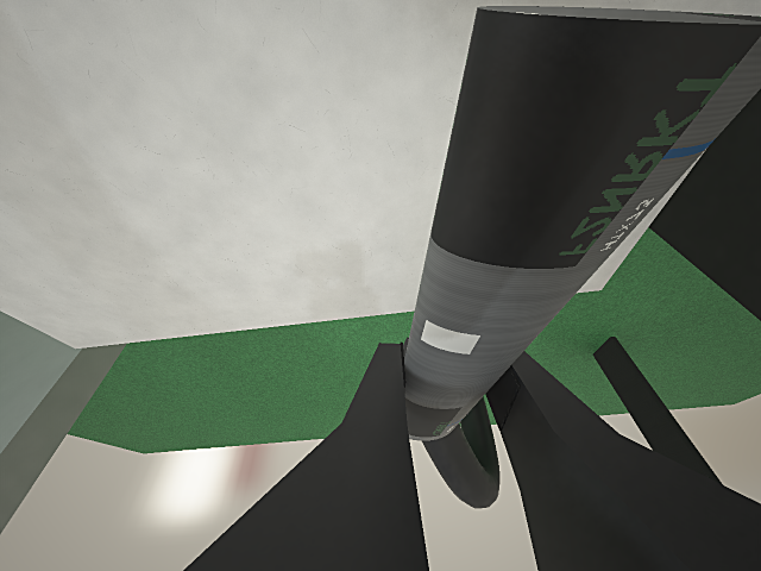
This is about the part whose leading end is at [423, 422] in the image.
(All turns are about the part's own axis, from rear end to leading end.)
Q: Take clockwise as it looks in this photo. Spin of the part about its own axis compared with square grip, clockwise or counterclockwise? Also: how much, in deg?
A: counterclockwise, 4 degrees
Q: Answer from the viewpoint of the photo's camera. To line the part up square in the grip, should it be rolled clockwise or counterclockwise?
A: clockwise
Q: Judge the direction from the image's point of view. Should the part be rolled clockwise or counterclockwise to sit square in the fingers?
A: clockwise
